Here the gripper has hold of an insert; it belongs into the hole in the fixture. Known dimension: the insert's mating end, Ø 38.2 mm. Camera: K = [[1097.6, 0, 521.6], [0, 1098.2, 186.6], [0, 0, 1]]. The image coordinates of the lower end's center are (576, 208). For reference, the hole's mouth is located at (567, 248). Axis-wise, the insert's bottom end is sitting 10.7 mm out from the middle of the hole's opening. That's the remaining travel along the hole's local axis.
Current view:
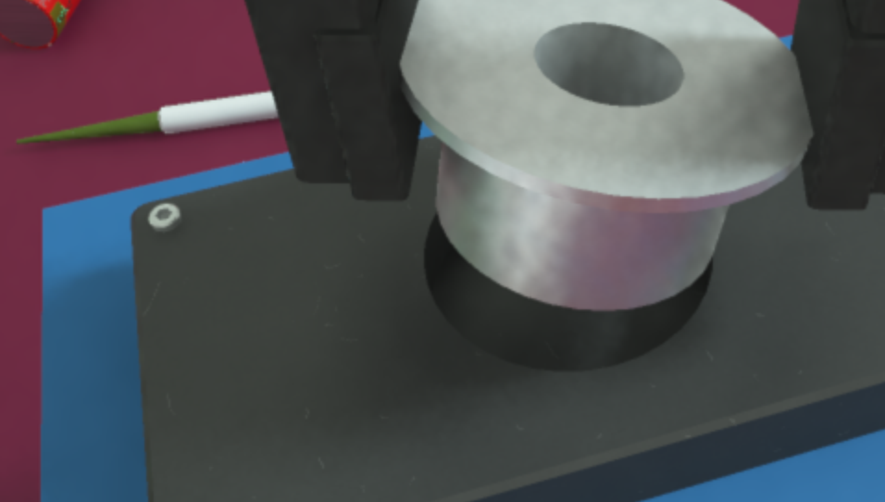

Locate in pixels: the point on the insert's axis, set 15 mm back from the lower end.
(596, 119)
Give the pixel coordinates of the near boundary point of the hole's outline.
(568, 371)
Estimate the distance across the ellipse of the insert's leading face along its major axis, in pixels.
283
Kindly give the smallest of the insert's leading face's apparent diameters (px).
178
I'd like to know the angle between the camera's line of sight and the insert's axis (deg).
51
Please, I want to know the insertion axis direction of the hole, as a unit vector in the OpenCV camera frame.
[0.04, 0.67, 0.75]
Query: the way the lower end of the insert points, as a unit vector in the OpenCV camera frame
[-0.14, 0.77, 0.62]
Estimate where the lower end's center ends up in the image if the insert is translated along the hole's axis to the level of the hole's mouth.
(577, 257)
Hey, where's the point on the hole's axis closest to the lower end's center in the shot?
(566, 198)
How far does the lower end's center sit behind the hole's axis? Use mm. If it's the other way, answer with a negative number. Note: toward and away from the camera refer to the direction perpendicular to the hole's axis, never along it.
-2
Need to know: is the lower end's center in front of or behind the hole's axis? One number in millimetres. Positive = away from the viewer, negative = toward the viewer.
-2
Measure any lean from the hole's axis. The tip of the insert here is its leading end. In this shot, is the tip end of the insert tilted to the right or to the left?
It's tilted to the left.
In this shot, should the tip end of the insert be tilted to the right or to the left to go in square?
It should be tilted to the right.
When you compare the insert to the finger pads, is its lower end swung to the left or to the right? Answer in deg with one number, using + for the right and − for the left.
-10
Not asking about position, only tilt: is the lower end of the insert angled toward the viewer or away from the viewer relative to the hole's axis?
toward
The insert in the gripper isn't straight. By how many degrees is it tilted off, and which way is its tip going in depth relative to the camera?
10°, tip toward the camera
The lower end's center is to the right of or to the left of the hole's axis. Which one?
right
